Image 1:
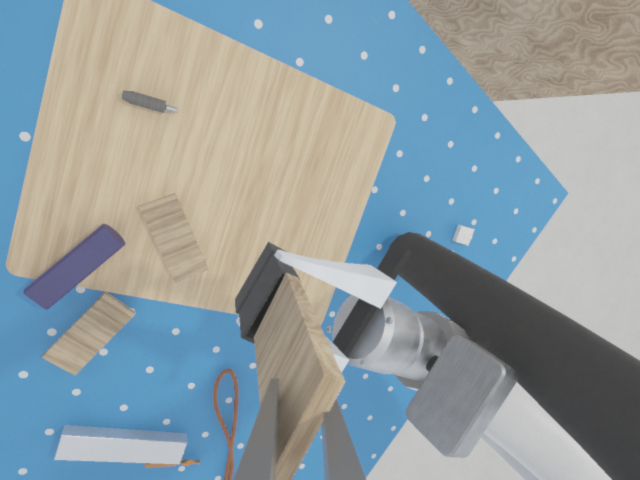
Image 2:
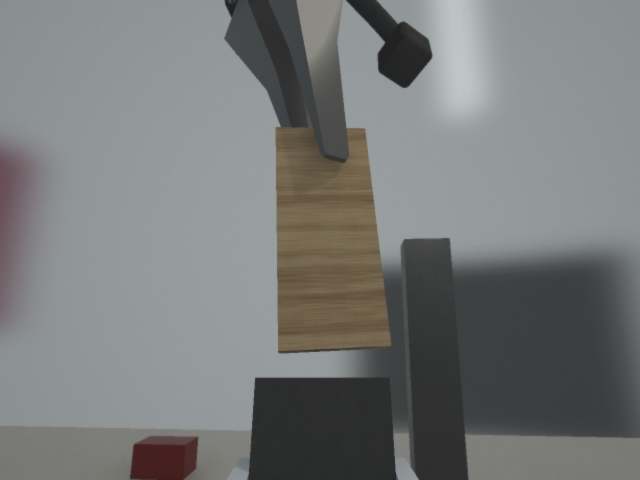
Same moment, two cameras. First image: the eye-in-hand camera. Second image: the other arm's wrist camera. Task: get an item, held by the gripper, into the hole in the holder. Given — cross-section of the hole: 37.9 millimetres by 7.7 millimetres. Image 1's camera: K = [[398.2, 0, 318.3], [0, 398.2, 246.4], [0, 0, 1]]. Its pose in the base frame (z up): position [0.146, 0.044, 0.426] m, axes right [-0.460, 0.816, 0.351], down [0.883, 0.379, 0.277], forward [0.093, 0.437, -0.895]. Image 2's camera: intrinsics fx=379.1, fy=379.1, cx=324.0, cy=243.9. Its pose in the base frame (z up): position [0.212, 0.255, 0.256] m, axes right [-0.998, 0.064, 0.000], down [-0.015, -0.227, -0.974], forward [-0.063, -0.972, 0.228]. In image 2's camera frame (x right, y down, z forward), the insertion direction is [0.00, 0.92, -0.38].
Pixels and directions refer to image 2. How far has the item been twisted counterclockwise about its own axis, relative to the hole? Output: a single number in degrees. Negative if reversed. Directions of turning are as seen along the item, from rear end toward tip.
4.9
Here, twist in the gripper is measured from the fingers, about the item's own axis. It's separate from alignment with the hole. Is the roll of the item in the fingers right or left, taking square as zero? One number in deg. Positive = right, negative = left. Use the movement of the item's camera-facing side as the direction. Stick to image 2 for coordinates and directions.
-26.3
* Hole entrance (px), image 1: (270, 308)
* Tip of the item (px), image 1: (276, 307)
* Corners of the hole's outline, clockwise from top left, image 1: (282, 273), (295, 280), (258, 342), (245, 336)
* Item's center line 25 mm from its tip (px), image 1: (281, 330)
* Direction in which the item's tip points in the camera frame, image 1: [-0.20, -0.26, 0.95]
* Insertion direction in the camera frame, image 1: [-0.22, -0.20, 0.95]
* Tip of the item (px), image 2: (334, 349)
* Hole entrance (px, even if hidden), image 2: (322, 378)
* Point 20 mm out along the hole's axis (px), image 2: (322, 316)
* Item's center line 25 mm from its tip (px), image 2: (329, 277)
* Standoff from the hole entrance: 9.0 mm
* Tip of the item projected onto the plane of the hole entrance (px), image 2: (334, 378)
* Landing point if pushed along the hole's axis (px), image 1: (274, 301)
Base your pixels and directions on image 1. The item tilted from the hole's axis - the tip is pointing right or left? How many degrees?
1.9° right
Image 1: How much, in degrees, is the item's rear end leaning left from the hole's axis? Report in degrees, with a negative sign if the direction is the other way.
1.9
